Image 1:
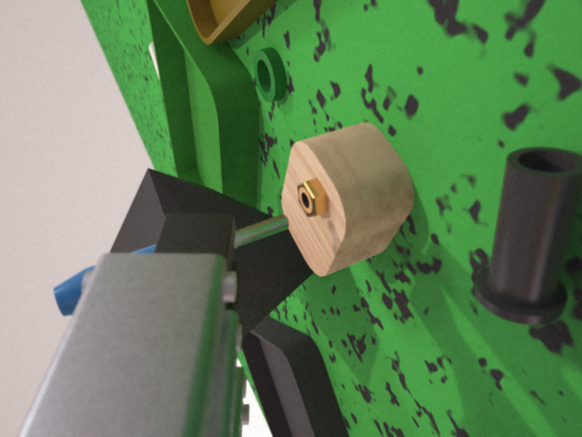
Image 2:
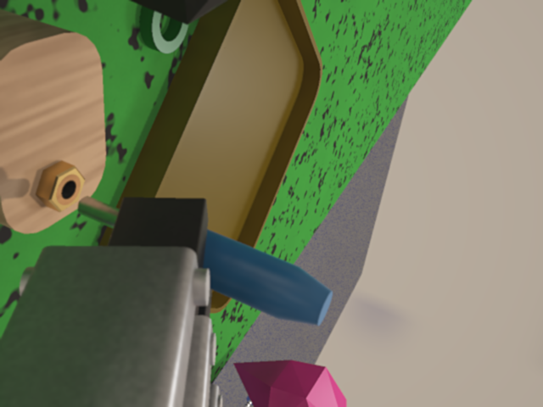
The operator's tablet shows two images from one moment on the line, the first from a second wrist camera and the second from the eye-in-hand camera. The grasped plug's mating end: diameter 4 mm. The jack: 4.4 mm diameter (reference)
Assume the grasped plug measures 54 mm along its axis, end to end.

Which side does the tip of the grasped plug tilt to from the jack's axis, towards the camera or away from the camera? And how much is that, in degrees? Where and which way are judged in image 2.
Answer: 0.0°
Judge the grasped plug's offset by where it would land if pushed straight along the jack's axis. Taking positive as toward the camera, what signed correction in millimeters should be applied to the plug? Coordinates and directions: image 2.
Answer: -3.1 mm
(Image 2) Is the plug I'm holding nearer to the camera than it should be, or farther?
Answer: It's nearer than it should be.
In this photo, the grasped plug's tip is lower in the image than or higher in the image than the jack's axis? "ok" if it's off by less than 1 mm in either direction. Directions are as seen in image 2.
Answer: Lower
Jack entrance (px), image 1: [305, 200]
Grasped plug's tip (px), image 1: [287, 220]
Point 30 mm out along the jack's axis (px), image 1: [193, 238]
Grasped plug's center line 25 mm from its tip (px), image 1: [190, 255]
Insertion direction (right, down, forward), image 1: [0.89, -0.31, 0.34]
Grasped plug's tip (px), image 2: [82, 204]
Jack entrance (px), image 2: [68, 189]
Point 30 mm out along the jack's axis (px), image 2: [188, 240]
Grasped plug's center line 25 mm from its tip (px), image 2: [186, 248]
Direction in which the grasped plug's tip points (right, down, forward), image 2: [-0.89, -0.34, 0.30]
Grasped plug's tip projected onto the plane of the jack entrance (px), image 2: [56, 193]
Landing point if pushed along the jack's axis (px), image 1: [310, 212]
